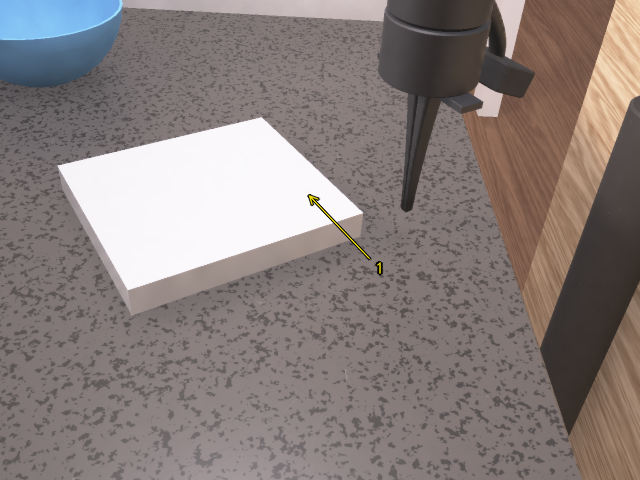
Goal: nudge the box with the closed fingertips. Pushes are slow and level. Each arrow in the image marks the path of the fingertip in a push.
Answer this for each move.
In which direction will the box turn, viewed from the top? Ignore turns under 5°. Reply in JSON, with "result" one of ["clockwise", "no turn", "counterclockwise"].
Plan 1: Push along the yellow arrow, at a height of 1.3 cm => {"result": "counterclockwise"}
